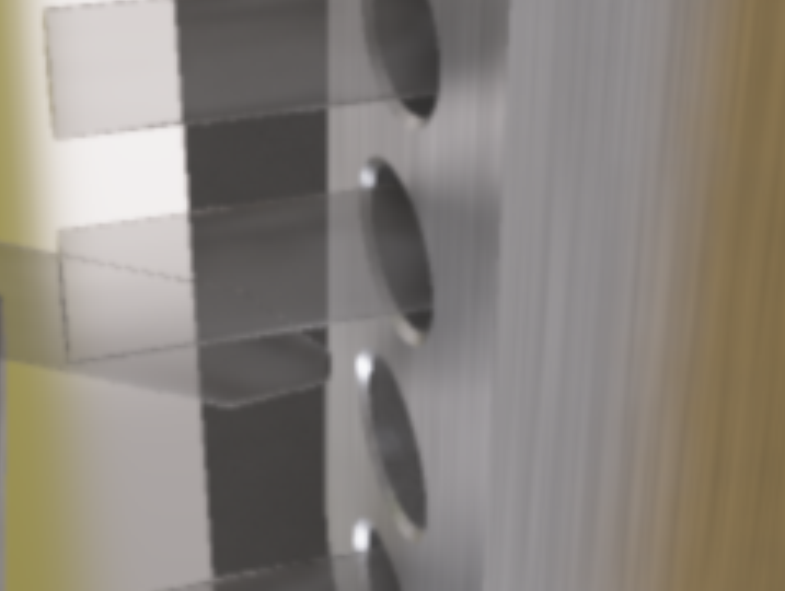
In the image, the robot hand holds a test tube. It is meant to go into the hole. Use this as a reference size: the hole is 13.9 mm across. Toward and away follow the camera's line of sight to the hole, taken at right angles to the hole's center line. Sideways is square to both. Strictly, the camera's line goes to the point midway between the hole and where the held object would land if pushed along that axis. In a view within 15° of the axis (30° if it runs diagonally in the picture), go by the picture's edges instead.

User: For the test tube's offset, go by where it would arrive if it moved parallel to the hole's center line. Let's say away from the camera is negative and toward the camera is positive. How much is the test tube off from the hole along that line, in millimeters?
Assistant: -3 mm

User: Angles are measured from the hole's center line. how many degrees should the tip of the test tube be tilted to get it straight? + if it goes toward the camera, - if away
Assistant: -4°

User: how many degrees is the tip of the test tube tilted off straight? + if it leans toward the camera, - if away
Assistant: +4°

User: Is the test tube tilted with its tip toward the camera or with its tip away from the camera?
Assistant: It's tilted 4° with its tip toward the camera.

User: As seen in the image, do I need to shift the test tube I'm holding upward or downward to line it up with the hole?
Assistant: downward

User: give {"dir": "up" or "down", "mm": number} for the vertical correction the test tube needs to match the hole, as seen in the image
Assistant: {"dir": "down", "mm": 7}

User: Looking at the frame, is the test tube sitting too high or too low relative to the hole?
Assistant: Too high

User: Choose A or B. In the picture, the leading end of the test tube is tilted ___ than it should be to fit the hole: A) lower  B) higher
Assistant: A

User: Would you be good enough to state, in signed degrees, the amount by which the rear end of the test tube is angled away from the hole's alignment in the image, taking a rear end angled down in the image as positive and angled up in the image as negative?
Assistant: -18°
